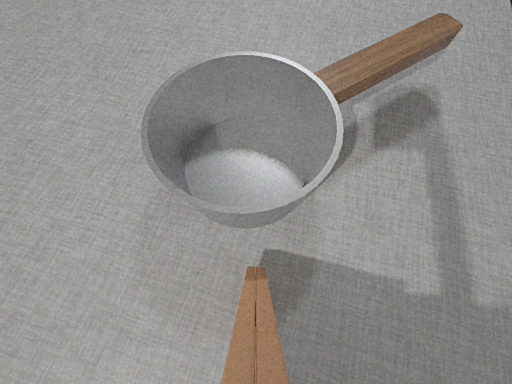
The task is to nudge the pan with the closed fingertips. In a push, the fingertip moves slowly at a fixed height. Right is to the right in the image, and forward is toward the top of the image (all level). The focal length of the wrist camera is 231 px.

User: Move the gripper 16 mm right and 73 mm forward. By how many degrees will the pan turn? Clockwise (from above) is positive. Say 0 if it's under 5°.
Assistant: -12
